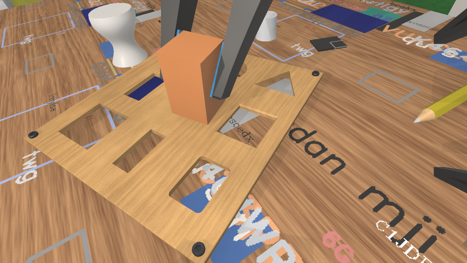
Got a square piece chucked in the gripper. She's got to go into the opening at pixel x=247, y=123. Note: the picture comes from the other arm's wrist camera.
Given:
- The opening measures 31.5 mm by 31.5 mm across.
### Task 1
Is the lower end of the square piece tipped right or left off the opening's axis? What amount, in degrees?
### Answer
4 deg left

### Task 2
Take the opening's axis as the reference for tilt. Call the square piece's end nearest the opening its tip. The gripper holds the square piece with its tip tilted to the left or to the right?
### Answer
The tip is tilted to the left.

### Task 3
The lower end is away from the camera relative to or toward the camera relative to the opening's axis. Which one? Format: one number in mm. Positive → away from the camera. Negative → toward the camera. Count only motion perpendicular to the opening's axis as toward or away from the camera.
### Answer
23.5

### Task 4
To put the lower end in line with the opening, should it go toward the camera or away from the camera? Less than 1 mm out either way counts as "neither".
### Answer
toward

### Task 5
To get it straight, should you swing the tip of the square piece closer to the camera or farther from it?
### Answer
closer

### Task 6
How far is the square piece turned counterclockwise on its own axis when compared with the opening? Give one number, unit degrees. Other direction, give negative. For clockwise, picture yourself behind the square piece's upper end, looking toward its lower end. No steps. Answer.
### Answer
8

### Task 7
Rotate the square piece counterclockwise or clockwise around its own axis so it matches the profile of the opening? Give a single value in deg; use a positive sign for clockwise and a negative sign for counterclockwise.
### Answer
8

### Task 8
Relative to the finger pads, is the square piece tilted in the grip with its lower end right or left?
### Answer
right
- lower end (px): (199, 106)
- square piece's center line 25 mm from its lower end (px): (195, 79)
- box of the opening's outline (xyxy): [216, 104, 276, 146]
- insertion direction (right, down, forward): [0.07, 0.69, 0.72]
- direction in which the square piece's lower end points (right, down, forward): [0.00, 0.66, 0.75]
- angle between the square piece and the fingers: 35 deg
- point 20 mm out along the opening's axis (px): (246, 101)
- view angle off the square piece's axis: 48 deg
